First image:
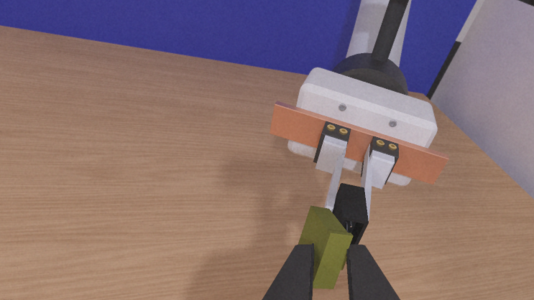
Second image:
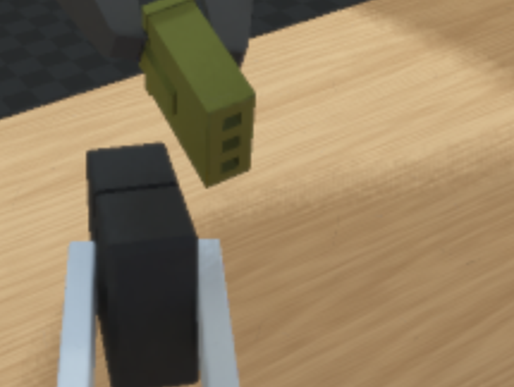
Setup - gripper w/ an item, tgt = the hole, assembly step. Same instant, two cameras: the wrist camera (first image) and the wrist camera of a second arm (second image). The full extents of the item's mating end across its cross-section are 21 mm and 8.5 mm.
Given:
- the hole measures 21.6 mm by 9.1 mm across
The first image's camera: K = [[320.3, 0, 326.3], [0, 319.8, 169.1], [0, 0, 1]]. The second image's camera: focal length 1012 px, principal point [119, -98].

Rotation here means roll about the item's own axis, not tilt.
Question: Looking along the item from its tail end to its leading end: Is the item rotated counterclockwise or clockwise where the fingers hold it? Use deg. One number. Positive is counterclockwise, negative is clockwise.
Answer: -19
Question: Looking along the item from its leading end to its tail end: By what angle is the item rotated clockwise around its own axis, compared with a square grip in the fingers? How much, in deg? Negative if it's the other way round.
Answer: -19
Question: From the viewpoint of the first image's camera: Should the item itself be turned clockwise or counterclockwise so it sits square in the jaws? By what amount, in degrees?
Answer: Counterclockwise, 19 degrees
